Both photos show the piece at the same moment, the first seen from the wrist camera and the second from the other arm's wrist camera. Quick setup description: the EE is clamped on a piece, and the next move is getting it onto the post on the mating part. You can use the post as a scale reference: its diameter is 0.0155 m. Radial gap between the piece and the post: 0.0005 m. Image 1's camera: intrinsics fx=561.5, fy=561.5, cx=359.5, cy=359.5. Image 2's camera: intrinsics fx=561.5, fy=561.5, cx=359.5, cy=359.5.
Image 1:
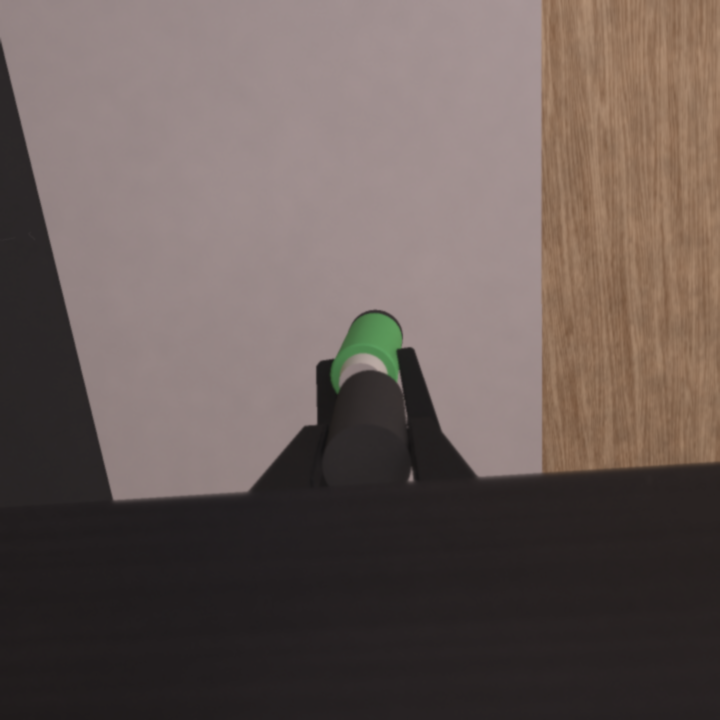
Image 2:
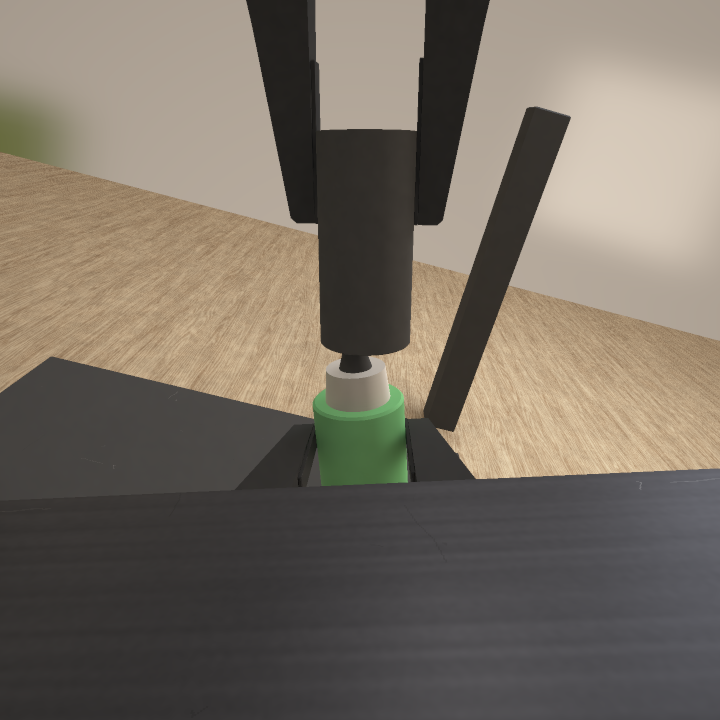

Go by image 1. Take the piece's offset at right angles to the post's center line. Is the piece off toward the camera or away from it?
away

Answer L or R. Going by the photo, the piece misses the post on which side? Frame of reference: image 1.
R

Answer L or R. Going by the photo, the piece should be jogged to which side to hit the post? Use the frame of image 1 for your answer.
L

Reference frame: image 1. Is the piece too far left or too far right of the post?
right

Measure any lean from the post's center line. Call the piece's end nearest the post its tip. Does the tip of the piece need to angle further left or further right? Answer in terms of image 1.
Further right

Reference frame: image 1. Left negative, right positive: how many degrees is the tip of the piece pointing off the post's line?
-3°

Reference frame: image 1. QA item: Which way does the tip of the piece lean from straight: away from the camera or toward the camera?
The tip leans 3° away from the camera.

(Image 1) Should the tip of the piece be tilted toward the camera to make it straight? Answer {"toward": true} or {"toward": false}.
{"toward": true}

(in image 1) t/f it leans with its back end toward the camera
true
